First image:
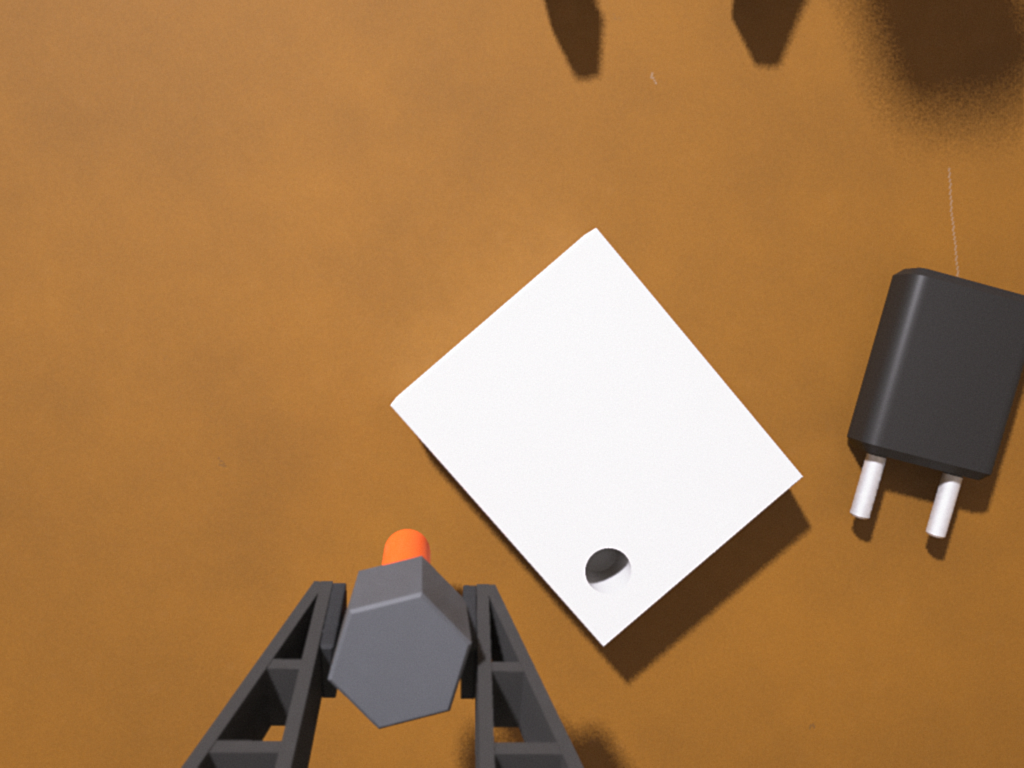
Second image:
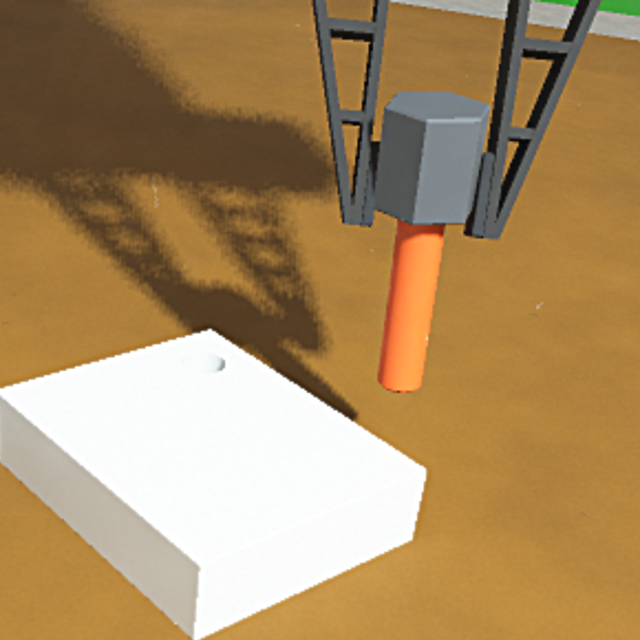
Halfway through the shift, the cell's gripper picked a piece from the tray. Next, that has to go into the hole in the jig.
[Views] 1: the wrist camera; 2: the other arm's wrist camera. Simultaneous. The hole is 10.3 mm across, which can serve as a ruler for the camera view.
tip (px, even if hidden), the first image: (407, 550)
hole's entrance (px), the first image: (608, 570)
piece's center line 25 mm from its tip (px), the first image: (405, 587)
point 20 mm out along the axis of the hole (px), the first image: (624, 600)
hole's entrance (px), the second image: (203, 362)
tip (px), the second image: (398, 383)
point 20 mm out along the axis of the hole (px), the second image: (210, 280)
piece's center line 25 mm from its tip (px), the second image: (413, 277)
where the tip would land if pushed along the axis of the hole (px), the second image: (396, 392)
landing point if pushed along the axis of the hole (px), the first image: (408, 547)

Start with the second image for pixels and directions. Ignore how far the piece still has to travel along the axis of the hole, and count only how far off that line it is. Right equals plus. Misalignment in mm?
43.8 mm

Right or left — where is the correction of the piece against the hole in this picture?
Left

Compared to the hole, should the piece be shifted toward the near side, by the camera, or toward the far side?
Toward the far side, 2.2 mm.

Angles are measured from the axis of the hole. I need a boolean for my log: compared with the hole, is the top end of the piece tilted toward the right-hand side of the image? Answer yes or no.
no

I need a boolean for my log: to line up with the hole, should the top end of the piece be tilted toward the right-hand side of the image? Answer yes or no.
yes
